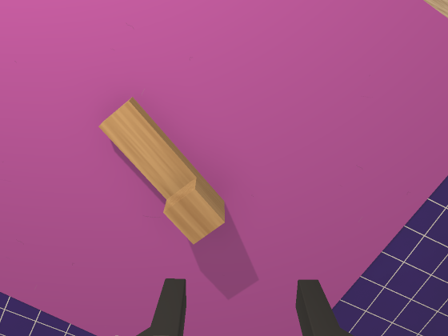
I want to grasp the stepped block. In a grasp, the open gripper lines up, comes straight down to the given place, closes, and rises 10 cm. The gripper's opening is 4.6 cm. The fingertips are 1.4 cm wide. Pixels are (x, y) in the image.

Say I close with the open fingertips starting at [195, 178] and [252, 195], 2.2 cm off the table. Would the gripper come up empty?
Yes.
